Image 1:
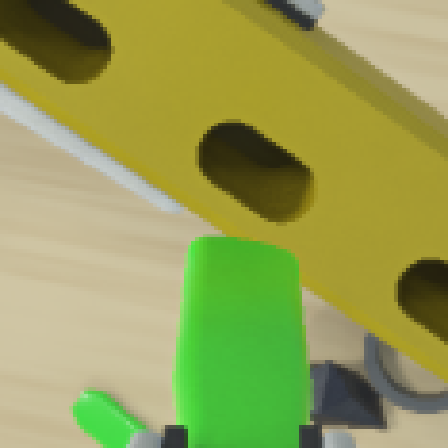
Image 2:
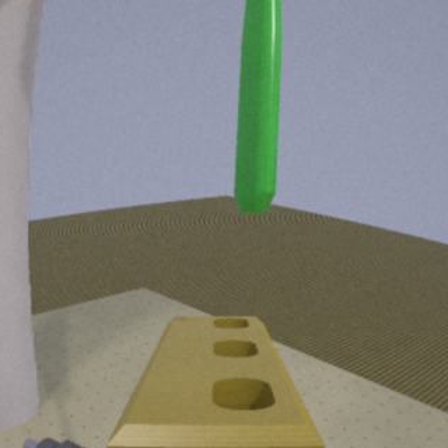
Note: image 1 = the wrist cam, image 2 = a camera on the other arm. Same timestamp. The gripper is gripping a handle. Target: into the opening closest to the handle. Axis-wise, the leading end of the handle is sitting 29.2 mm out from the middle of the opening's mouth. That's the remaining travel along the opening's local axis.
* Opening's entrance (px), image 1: [256, 172]
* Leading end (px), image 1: [242, 250]
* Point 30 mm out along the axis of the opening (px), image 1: [262, 229]
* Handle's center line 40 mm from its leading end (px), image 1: [242, 390]
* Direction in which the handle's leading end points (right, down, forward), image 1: [-0.02, -0.32, 0.95]
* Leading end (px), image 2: [253, 212]
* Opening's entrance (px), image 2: [235, 348]
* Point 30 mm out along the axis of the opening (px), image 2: [235, 209]
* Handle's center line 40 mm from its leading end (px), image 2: [261, 35]
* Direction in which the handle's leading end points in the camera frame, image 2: [-0.05, 0.98, 0.17]
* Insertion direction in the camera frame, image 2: [0.00, 0.98, 0.19]
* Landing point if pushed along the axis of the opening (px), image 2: [251, 348]
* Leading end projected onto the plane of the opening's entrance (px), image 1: [239, 192]
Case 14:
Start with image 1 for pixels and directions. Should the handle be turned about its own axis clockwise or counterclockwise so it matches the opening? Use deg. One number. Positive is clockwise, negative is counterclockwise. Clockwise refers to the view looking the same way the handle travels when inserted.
25.4
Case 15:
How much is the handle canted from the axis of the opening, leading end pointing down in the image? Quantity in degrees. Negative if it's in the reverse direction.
-3.0
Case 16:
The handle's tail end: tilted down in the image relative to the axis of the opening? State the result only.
Yes
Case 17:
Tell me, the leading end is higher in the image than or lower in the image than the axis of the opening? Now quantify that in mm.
Lower, 2.8 mm
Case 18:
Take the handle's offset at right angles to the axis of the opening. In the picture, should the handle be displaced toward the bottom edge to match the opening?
No
